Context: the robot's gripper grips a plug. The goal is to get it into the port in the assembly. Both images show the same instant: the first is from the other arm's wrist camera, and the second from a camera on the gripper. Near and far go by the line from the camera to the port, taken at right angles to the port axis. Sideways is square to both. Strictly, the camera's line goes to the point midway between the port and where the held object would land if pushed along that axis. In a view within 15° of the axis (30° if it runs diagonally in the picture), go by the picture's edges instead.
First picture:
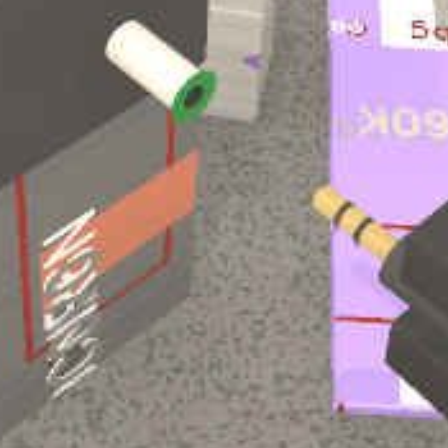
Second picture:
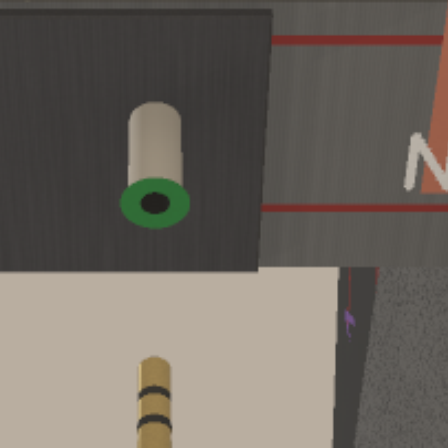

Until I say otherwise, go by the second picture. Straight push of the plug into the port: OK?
Yes. It's lined up and straight, so push it straight in.
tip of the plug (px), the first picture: (319, 194)
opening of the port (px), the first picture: (194, 96)
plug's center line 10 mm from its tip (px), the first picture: (375, 238)
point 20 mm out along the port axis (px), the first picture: (296, 176)
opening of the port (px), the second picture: (155, 203)
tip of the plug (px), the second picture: (154, 363)
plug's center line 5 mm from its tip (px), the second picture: (154, 402)
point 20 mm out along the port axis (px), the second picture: (155, 332)
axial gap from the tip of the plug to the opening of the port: 24 mm
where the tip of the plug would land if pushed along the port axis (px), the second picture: (154, 202)
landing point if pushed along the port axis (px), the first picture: (194, 95)
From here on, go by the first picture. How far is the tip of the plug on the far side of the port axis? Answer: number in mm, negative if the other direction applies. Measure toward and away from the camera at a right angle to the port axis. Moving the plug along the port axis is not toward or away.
0
